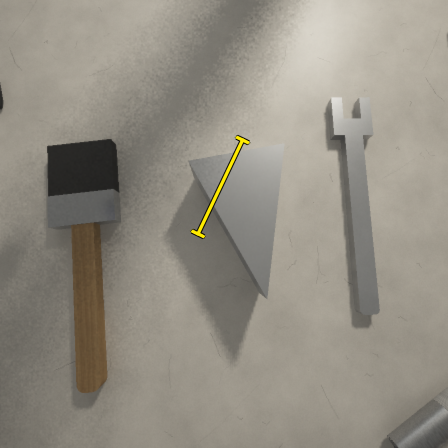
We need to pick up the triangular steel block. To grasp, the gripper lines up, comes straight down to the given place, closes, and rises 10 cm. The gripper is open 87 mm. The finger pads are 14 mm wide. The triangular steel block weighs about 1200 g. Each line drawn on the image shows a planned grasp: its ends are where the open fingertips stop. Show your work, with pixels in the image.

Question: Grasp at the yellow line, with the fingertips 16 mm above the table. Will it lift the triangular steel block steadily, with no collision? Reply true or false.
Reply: Open fingertips: (197, 233) and (242, 139)
Way in: clear.
The fingers overlap it by 25 mm from their tips.
They meet a corner or a slope.
That's too steep for friction to hold.
Answer: false
